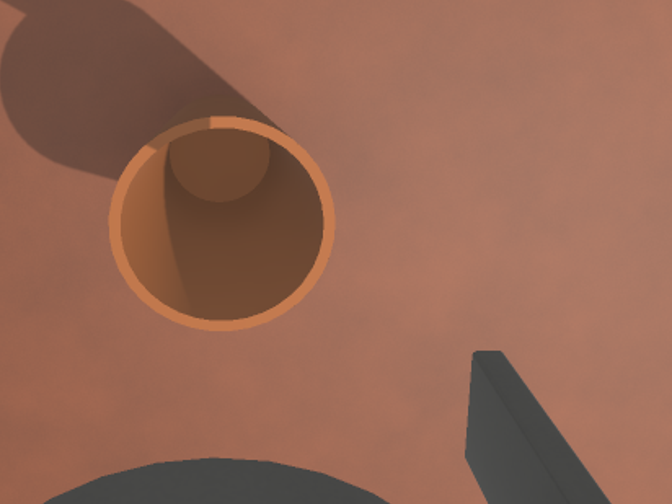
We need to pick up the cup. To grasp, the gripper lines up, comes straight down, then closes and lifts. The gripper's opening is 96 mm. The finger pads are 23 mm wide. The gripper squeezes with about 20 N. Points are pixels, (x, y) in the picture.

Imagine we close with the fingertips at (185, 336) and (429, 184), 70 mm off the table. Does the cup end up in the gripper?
No
